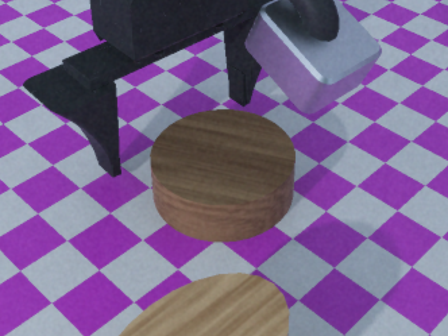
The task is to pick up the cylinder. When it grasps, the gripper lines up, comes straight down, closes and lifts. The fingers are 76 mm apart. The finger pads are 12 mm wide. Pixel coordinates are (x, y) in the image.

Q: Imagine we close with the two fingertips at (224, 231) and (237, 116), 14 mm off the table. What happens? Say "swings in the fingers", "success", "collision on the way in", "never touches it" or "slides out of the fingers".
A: success
